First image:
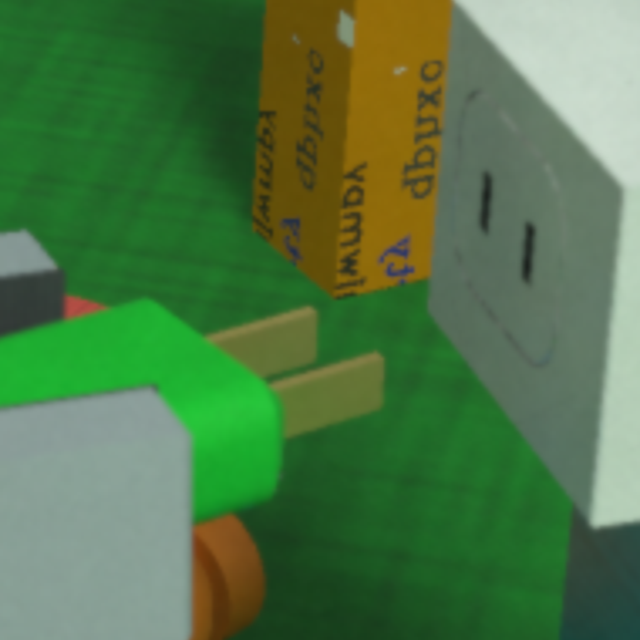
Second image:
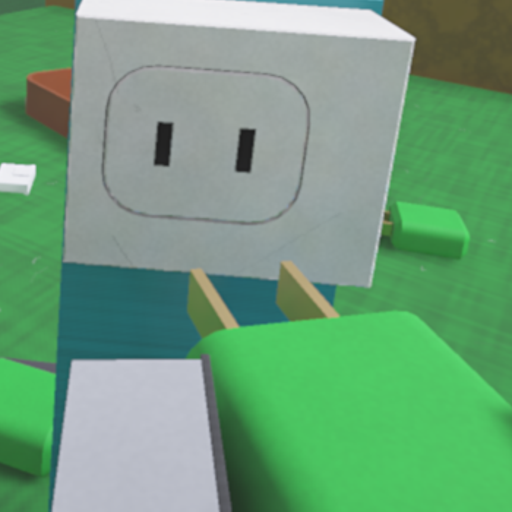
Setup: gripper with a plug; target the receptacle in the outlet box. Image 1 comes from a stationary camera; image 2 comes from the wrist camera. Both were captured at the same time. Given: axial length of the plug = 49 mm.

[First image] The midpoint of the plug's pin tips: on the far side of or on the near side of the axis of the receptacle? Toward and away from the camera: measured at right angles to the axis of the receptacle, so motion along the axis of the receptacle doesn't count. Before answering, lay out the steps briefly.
The first image: tip at (347, 356), receptacle at (506, 227)
The second image: tip at (238, 284), receptacle at (204, 147)
Let g be the gap along the axis, d the offset away from the first image's camera, and s the offset downward in the first image
s ≈ 12.1 mm
In the first image it looks 19.2 mm out along the axis: 0.93 g + 0.37 d - 0.01 s = 19.2
In the second image it looks 0.5 mm across the axis (right is positive): -0.97 d + 0.23 s = 0.5
Solving: g = 19.8 mm, d = 2.4 mm
Answer: Far side
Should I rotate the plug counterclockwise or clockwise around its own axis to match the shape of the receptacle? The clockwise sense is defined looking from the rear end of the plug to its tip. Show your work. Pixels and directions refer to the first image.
Across its tip, its midline runs from (346, 381) to (349, 331)
Matched to the receptacle, that would run from (345, 381) to (349, 331)
So it's rolled about 2° counterclockwise
Answer: Clockwise
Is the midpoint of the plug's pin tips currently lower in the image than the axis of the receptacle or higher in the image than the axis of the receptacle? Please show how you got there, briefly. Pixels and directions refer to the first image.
Tip at (347, 356), receptacle at (506, 227)
Gap along the axis ≈ 19.8 mm
Pushed straight in, it lands at (512, 335)
Its miss has a component of 107.9 px toward the bottom of the picture
Scale that way ≈ 8.88 px/mm
Offset = 107.9 / 8.88 = 12.2 mm
Answer: Lower
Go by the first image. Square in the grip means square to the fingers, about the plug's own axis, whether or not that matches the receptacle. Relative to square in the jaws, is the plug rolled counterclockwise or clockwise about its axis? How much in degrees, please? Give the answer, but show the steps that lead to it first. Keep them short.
Across its tip, its midline runs from (346, 381) to (349, 331)
Square in the fingers, that would run from (347, 382) to (347, 330)
So it's rolled about 5° clockwise
Answer: 5 deg clockwise
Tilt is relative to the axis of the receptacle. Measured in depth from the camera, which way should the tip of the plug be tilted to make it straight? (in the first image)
Toward the camera
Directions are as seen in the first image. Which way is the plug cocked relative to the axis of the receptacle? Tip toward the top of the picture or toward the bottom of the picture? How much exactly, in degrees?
8 deg up
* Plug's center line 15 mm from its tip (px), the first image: (235, 389)
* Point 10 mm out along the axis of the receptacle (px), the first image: (424, 236)
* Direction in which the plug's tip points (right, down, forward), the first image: [0.78, -0.18, 0.60]
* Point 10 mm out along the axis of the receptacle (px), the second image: (209, 172)
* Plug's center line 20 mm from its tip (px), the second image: (308, 383)
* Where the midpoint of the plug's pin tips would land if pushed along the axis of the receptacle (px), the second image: (223, 217)
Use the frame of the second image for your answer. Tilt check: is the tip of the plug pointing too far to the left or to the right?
left
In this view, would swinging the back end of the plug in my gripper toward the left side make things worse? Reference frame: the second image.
No
